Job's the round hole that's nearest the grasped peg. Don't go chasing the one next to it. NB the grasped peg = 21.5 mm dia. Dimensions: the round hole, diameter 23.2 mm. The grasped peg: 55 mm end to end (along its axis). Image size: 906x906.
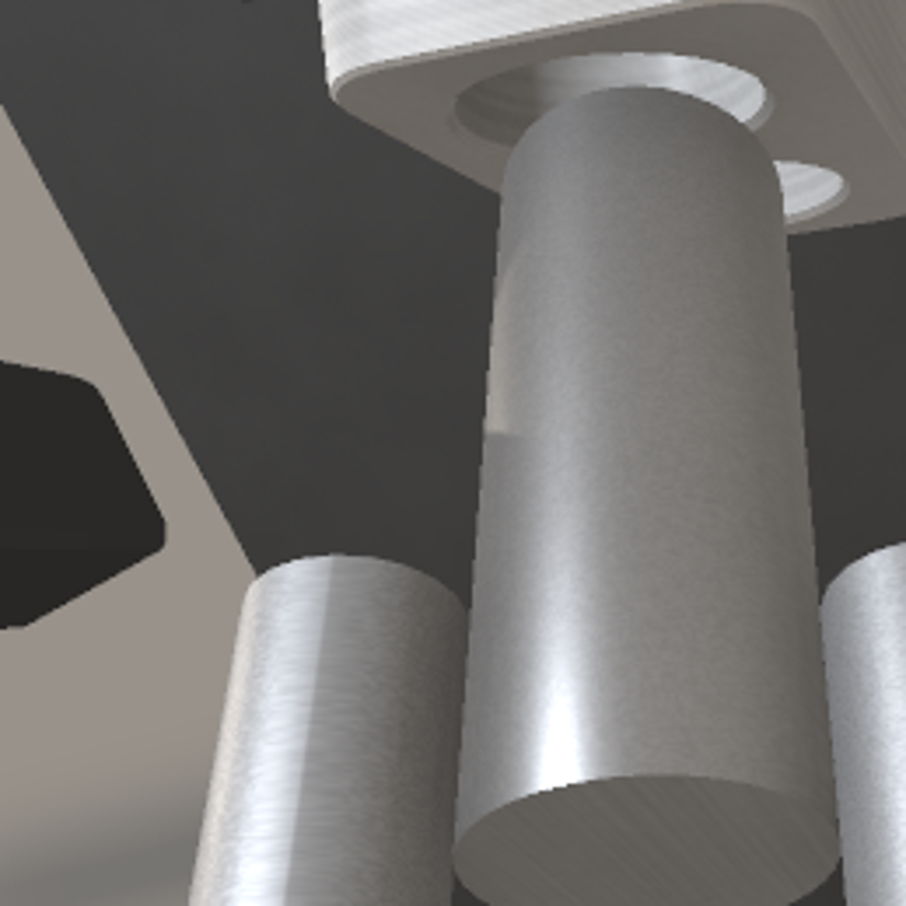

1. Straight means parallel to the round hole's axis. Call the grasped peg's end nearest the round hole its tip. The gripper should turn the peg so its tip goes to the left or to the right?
So the tip goes to the left.
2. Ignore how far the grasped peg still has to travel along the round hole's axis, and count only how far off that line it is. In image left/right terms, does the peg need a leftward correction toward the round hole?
Yes
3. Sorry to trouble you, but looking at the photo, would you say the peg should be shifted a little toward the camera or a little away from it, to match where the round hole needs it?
toward
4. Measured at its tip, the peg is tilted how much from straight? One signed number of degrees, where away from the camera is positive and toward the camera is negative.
+35°
